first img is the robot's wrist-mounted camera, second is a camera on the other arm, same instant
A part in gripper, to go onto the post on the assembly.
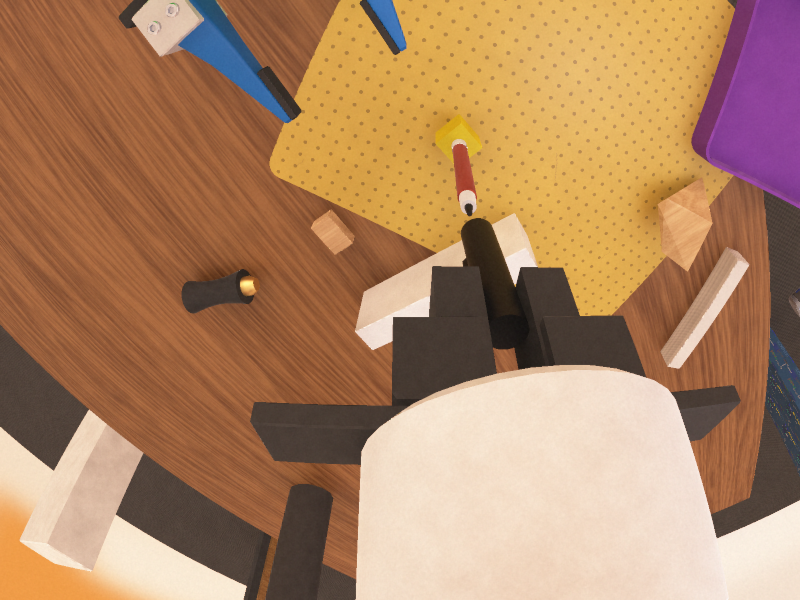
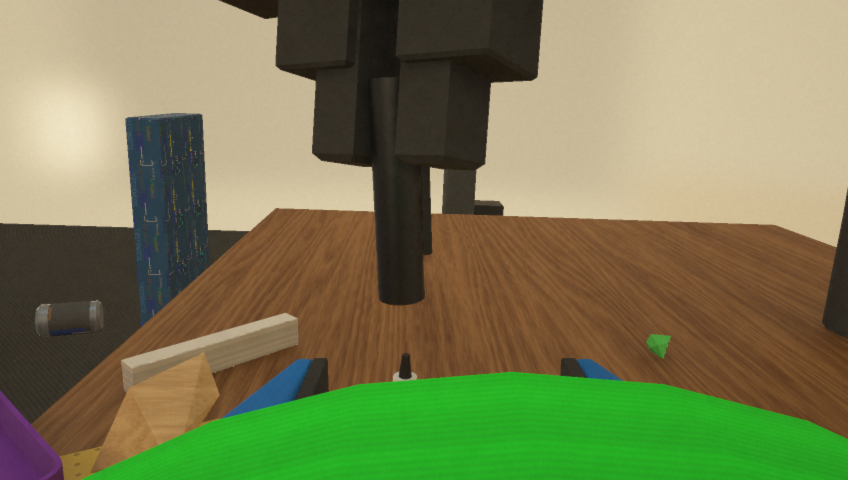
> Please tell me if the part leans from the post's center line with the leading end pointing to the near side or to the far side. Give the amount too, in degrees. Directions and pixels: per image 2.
Near side, 1.3°

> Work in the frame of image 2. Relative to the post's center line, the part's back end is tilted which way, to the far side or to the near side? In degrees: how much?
Far side, 1.3°

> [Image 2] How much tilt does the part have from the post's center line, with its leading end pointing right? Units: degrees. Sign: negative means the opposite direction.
4.0

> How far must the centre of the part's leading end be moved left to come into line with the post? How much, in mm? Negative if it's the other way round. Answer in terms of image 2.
-1.6

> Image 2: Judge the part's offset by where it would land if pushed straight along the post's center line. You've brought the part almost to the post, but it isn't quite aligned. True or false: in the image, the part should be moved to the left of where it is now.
False

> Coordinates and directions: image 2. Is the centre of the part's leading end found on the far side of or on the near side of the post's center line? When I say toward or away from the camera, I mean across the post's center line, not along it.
Far side

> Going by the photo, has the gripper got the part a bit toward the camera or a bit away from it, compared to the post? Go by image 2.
A bit away from the camera, 0.7 mm.
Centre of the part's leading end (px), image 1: (477, 232)
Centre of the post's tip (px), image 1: (469, 213)
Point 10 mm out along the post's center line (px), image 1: (471, 225)
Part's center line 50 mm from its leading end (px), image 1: (502, 315)
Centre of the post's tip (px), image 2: (405, 354)
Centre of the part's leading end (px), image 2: (401, 298)
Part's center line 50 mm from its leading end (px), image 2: (394, 109)
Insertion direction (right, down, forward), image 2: [-0.04, 0.97, 0.24]
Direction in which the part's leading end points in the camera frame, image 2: [0.03, 0.98, 0.22]
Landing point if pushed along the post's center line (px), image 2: (400, 353)
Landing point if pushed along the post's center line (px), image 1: (474, 213)

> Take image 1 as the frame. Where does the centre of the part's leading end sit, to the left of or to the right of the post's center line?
Right

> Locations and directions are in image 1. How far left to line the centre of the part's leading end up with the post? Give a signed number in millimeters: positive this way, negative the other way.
1.8
